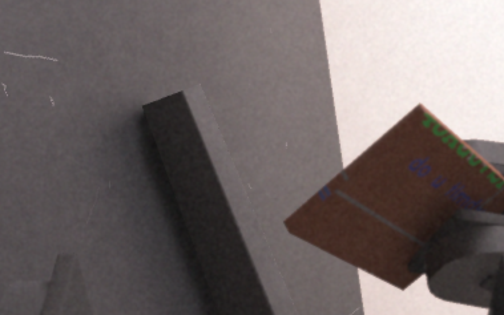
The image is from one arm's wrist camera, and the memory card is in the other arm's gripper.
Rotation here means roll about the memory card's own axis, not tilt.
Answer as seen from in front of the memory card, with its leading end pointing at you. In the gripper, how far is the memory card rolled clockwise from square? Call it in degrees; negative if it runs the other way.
-19.7
